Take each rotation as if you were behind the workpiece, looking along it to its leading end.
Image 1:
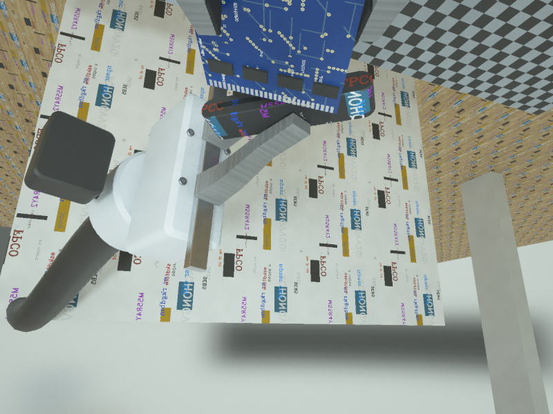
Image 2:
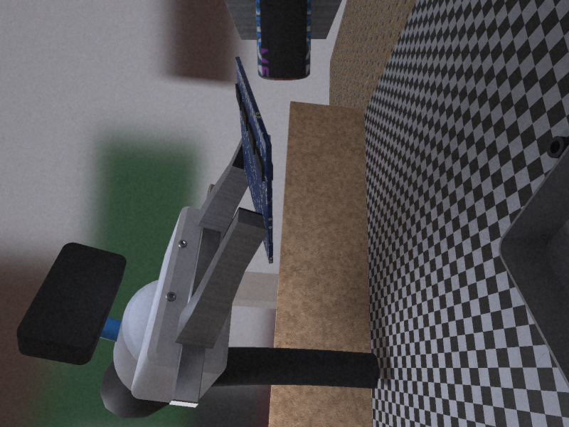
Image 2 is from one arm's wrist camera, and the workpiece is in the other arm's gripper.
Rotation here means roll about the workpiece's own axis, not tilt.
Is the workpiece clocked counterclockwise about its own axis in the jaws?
no
